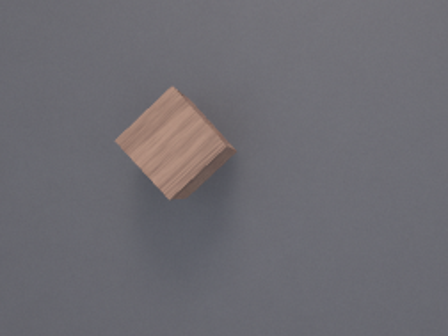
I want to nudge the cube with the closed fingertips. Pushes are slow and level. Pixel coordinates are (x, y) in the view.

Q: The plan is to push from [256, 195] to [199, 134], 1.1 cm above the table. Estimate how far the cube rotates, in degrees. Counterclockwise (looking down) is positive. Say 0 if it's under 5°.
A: 35
